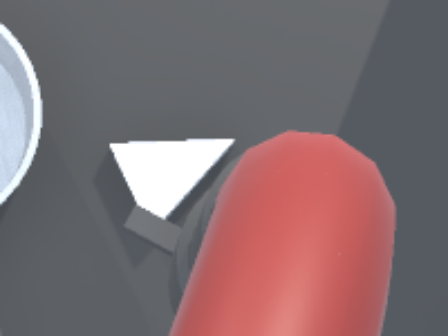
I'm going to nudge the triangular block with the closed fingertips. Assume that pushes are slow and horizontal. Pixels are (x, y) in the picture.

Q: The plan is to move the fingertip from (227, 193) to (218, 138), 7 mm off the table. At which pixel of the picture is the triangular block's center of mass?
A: (165, 173)

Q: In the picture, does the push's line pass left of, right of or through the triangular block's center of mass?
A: Right of it

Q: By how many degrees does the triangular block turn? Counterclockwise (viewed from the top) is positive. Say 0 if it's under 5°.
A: 21
